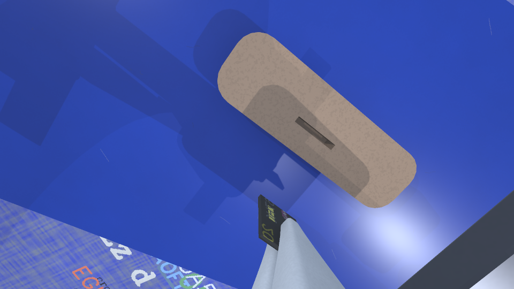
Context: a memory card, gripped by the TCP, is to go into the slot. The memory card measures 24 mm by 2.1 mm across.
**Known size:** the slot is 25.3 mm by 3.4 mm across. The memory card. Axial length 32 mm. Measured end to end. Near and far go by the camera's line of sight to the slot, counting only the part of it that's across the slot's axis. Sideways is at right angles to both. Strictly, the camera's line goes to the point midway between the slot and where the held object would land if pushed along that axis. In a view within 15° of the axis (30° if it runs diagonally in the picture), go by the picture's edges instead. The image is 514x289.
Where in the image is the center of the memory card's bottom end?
(277, 208)
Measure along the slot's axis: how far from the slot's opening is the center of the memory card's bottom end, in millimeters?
8.4 mm
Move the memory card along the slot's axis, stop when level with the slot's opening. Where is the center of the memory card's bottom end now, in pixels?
(275, 200)
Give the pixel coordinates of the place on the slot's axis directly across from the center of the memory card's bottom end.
(320, 136)
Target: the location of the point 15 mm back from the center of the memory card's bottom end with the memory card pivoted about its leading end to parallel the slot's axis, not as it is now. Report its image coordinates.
(281, 225)
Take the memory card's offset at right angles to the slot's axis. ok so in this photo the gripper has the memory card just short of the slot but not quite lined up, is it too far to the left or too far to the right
too far to the left
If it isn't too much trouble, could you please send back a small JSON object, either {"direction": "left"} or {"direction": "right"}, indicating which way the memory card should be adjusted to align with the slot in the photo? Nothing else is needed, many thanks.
{"direction": "right"}
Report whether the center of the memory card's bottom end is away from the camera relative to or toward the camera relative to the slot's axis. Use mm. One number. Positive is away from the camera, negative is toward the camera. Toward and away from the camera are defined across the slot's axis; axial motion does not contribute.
23.0
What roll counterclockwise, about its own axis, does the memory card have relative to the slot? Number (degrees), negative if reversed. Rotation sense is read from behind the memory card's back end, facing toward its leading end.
-1
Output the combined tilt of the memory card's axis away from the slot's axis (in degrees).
2°
